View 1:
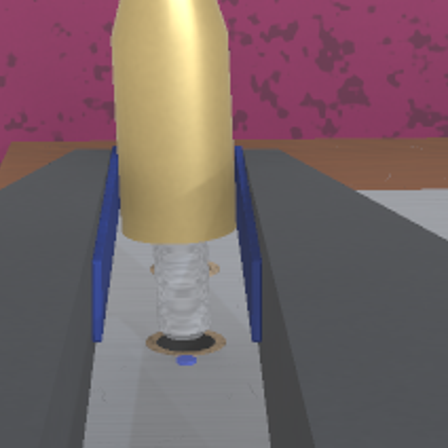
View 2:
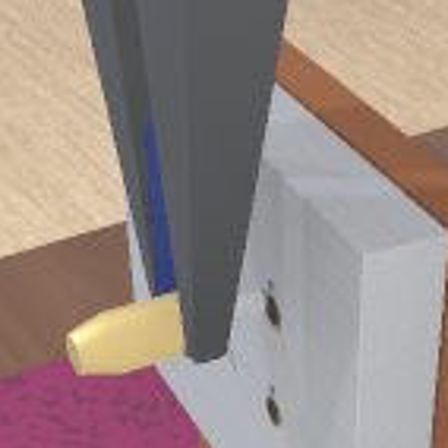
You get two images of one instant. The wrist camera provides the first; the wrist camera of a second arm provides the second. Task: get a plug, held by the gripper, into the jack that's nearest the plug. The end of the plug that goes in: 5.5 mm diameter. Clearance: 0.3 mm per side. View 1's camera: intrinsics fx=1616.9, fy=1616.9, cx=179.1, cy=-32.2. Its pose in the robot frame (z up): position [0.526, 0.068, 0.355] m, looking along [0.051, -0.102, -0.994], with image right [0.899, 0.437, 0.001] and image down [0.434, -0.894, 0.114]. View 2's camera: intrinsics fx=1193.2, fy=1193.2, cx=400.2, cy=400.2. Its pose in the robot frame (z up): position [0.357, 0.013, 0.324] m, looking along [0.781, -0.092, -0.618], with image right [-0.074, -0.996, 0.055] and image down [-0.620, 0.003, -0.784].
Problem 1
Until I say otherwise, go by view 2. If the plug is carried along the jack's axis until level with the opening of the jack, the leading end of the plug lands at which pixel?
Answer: (271, 295)
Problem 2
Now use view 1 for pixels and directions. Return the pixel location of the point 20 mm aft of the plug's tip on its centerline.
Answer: (174, 140)
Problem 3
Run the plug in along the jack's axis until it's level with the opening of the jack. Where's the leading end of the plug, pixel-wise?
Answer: (185, 353)
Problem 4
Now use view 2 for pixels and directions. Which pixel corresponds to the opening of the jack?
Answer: (271, 310)
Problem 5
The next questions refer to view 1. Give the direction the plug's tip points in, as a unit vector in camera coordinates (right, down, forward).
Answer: [0.05, 0.99, 0.11]
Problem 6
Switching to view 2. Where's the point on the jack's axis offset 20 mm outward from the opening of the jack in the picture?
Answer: (175, 336)
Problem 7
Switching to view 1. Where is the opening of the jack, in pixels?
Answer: (185, 342)
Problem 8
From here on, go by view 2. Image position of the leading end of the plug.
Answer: (262, 298)
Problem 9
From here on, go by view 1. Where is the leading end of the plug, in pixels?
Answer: (184, 333)
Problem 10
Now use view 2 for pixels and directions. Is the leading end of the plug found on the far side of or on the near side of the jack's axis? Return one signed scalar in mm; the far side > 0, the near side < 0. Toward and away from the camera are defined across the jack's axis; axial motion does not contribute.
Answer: -2.1
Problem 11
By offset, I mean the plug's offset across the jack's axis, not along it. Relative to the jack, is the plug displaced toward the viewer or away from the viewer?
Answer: Toward the viewer
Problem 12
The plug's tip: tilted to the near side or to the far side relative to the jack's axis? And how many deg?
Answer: 2 degrees to the far side
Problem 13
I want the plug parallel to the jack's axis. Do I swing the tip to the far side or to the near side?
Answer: Near side
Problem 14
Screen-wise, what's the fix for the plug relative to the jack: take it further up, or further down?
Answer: Take it further down on the screen.
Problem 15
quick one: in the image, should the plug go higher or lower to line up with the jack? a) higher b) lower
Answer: b
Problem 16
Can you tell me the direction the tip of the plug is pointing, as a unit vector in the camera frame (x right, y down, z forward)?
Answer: [0.84, -0.30, 0.46]
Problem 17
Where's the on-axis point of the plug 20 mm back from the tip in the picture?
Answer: (165, 327)
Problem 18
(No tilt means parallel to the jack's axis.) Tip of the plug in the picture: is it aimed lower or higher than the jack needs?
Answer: higher
